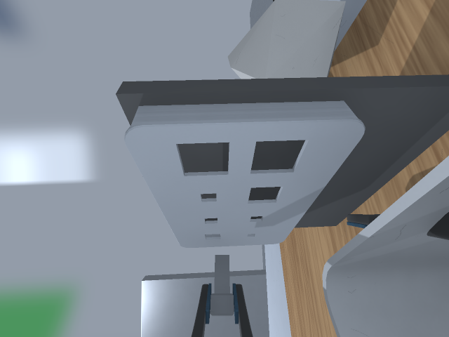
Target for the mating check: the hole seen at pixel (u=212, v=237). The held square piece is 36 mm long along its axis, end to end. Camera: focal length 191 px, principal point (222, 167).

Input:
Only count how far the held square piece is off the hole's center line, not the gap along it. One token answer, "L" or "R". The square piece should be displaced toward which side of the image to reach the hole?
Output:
L

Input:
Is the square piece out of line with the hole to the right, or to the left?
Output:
right

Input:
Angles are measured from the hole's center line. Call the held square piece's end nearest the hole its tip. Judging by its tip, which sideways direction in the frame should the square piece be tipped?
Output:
Left

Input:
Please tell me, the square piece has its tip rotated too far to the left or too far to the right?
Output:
Too far to the right.

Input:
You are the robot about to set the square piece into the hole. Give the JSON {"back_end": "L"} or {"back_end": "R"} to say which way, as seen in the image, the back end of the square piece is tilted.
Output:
{"back_end": "L"}

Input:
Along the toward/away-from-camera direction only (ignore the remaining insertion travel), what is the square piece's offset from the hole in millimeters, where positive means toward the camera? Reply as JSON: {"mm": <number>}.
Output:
{"mm": -17}
